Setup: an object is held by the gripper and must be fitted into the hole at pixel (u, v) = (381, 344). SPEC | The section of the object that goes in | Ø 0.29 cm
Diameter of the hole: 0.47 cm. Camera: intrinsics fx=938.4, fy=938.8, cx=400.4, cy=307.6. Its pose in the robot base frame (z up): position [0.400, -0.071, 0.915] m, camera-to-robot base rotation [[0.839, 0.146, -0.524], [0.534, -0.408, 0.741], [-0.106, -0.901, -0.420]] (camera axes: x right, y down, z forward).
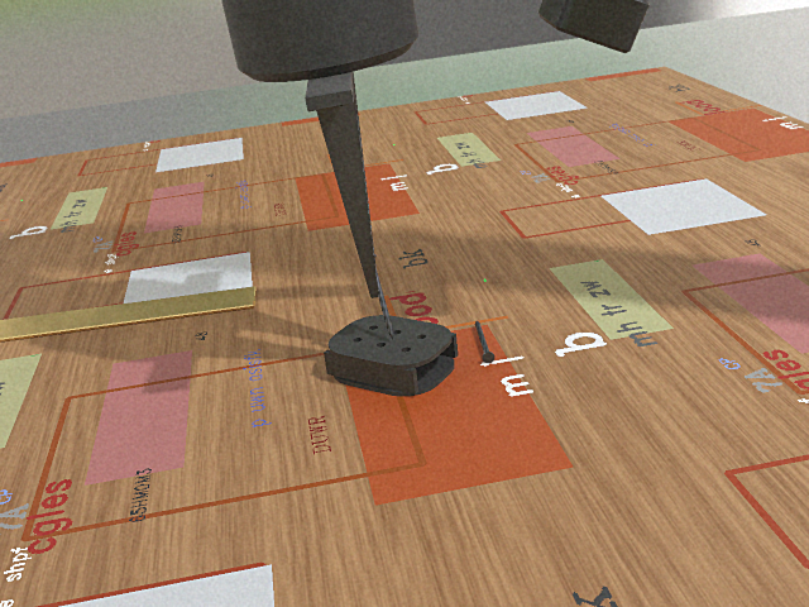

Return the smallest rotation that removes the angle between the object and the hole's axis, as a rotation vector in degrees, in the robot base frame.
[20, 26, 0]

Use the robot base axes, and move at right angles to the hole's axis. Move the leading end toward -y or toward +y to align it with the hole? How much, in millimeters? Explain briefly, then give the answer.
Move to the right ≈ -6.0 mm, along [0.80, 0.59, 0.00]
Move further from the camera ≈ -0.4 mm, along [-0.59, 0.80, 0.00]
y: -6.0 × 0.59 + -0.4 × 0.8 = -3.9 mm
Final answer: 3.9 mm -y

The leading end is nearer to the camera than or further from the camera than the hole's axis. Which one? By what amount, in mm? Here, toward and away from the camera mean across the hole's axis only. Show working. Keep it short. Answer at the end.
Leading end at (393, 339), hole at (381, 344)
Gap along the axis ≈ 1.6 mm
Pushed straight in, it lands at (393, 342)
Its miss has a component of 0.4 px further from the camera
Scale that way ≈ 0.93 px/mm
Offset = 0.4 / 0.93 = 0.4 mm
Final answer: 0.4 mm further

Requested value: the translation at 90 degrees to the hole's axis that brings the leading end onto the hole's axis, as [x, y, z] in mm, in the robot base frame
[-4.6, -3.9, 0.0]

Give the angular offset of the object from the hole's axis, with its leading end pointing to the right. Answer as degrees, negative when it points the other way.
8

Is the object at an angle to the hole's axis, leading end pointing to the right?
yes

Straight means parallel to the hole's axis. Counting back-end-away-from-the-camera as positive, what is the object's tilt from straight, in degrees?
32 degrees

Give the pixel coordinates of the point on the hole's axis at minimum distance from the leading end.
(380, 341)
